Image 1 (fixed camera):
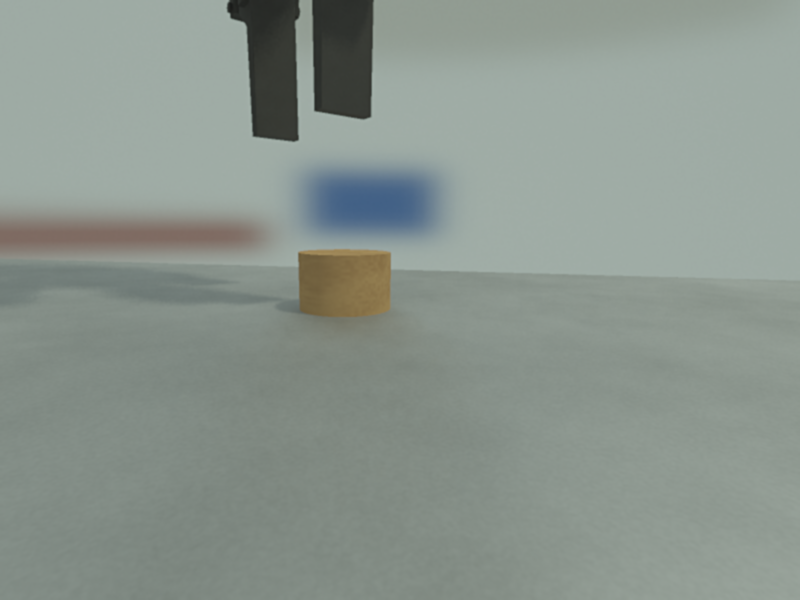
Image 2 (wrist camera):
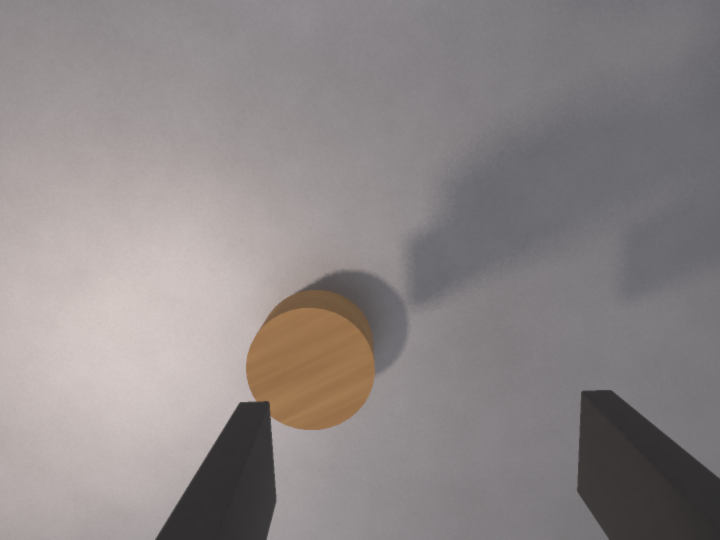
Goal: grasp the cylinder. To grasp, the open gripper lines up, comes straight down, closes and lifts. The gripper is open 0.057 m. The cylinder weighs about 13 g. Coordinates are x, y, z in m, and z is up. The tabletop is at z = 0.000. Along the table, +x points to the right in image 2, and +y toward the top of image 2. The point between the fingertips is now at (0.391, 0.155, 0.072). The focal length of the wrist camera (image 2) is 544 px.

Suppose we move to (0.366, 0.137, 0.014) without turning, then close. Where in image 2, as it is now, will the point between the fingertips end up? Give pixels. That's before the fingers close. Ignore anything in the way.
(315, 404)

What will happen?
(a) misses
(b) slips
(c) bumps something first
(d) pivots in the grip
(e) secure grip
e
